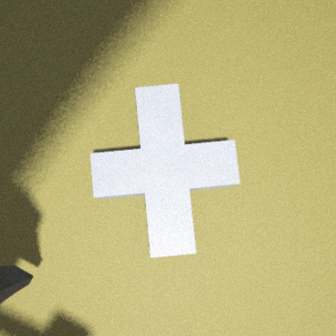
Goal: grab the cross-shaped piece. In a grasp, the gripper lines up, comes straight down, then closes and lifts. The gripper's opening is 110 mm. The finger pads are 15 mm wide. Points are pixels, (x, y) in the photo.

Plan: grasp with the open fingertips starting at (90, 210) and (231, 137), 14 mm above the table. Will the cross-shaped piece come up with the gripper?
Yes.
